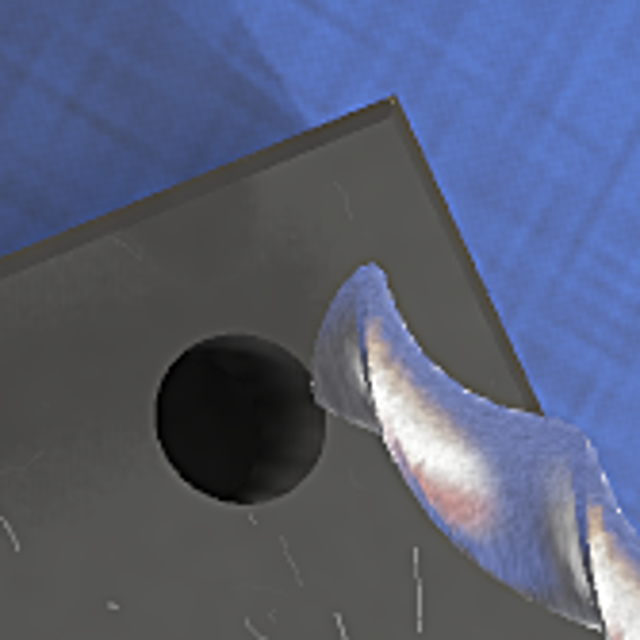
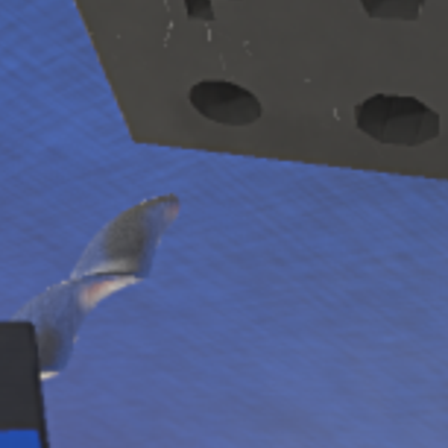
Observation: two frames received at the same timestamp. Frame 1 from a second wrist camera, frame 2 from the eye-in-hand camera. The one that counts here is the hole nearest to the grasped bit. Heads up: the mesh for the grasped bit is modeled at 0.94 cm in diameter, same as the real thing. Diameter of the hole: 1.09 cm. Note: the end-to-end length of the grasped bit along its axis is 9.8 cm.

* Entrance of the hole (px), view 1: (241, 419)
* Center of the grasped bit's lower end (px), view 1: (349, 337)
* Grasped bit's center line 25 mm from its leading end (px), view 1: (573, 536)
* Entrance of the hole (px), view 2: (225, 103)
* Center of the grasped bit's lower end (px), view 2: (159, 216)
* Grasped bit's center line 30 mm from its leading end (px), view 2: (58, 322)
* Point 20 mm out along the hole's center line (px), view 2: (183, 224)
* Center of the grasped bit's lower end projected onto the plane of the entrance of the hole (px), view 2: (196, 109)
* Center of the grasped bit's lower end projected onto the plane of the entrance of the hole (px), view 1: (292, 355)
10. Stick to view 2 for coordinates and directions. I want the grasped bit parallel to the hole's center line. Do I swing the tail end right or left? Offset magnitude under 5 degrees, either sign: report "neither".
Right
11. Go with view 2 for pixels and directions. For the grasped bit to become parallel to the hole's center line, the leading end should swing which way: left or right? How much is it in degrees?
Left, 15 degrees
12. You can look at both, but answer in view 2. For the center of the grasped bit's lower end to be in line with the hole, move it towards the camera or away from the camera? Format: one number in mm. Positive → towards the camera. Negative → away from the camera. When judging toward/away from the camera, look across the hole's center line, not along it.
4
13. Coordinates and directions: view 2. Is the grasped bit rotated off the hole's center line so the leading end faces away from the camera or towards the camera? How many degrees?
Away, 30 degrees
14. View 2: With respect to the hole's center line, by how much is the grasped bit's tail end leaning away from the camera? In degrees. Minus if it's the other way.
-30
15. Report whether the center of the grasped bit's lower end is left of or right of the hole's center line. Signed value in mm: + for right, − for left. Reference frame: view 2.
-4
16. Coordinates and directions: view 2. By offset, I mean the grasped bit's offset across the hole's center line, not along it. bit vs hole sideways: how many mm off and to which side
4 mm, left
